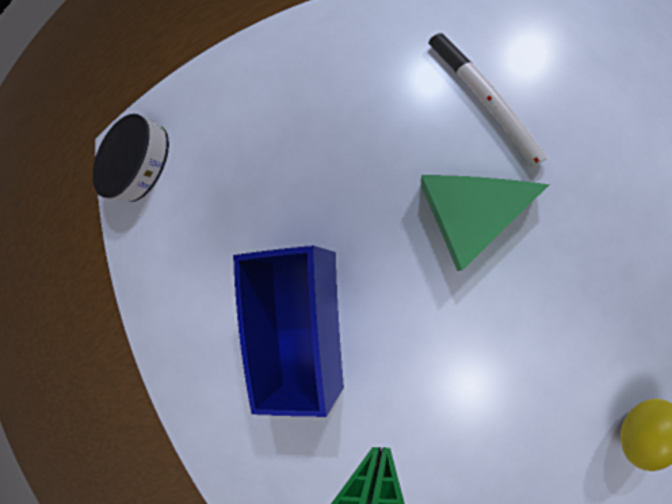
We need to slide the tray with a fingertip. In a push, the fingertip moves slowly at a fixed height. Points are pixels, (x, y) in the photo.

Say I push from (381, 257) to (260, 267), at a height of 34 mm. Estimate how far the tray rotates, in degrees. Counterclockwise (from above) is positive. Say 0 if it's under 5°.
40
